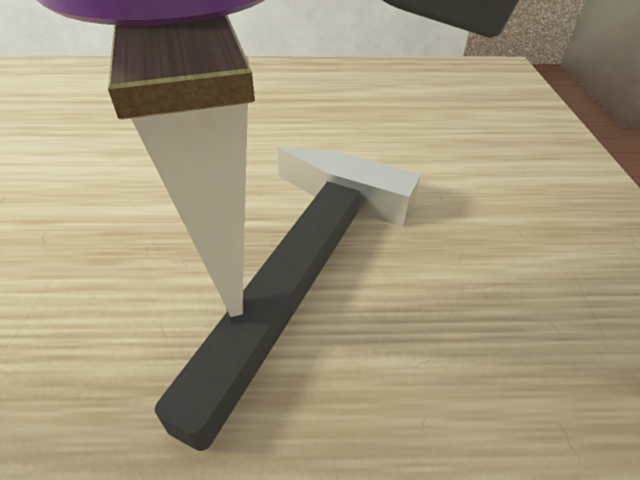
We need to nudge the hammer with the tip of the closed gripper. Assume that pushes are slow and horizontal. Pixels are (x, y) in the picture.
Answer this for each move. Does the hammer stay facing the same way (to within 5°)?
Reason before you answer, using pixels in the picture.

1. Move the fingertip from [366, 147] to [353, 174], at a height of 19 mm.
Center of mass: [348, 192]
The line of the push goes through the center of mass.
That leaves almost no lever to turn it.
Answer: Yes.
